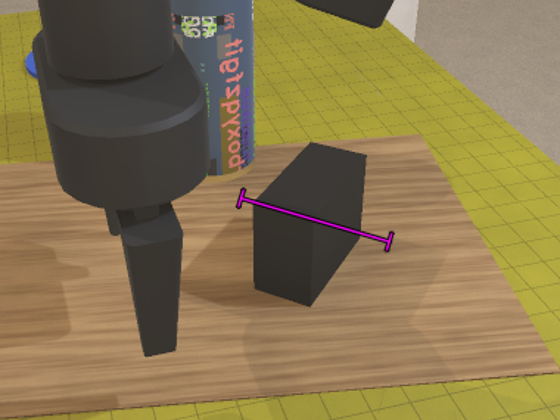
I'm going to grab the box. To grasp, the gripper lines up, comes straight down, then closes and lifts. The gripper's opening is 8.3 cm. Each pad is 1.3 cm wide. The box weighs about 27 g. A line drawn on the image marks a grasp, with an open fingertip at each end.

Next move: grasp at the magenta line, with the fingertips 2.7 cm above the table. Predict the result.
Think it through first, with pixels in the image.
Open fingertips: (241, 198) and (389, 241)
Way in: clear.
The fingers overlap it by 2.5 cm from their tips.
Width at the pads: 3.1 cm
Once gripped, the pads press on it head-on.
Weight: about 27 g
Center of mass: (310, 221), 0.1 cm horizontally from the middle of where it's gripped
The pads can hold that.
Answer: It's held firmly, and lifts cleanly.
